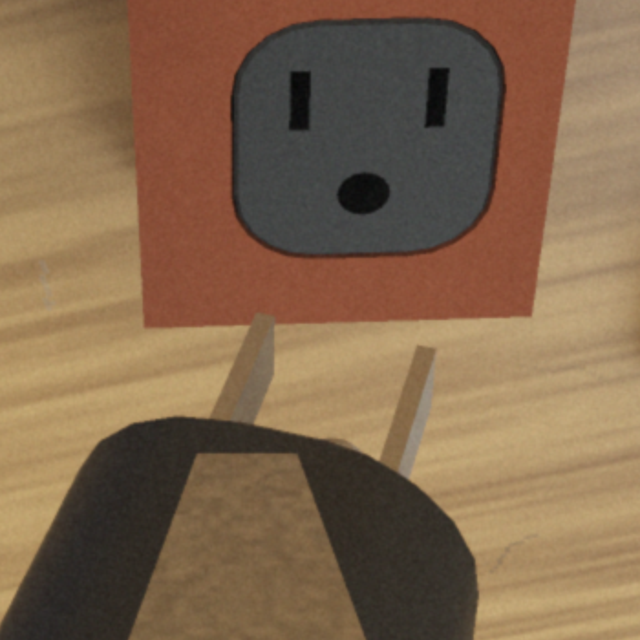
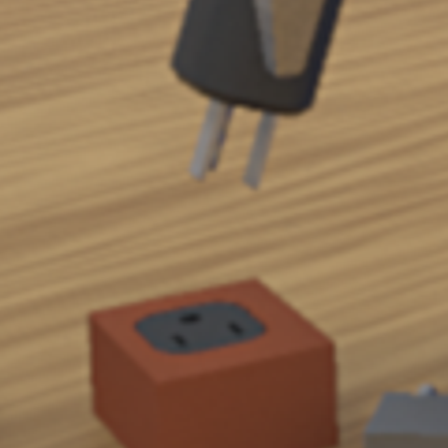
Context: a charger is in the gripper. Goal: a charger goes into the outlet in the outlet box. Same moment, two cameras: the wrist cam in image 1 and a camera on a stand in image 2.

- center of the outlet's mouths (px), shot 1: (366, 144)
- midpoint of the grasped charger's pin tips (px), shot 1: (342, 403)
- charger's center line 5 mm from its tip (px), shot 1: (326, 447)
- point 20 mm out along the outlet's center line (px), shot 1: (389, 282)
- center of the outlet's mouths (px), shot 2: (199, 327)
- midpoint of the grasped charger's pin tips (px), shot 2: (214, 176)
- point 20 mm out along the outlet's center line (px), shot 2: (196, 239)
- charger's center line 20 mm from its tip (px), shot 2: (240, 88)
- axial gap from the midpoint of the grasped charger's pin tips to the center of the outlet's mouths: 33.0 mm
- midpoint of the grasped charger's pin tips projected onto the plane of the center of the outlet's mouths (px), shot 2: (219, 320)
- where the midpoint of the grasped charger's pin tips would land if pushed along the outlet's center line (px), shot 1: (312, 156)
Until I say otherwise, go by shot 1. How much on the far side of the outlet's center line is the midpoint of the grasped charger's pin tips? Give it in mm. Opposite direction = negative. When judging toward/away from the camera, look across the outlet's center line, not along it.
0.5
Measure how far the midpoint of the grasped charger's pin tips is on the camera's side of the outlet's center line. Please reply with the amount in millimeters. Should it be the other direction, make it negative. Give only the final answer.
-0.5
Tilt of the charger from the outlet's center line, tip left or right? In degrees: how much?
19° right
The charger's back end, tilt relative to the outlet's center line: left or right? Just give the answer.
left
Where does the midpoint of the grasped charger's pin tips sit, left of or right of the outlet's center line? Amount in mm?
5.2 mm left
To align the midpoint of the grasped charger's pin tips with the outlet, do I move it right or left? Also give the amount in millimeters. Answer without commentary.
5.2 mm right
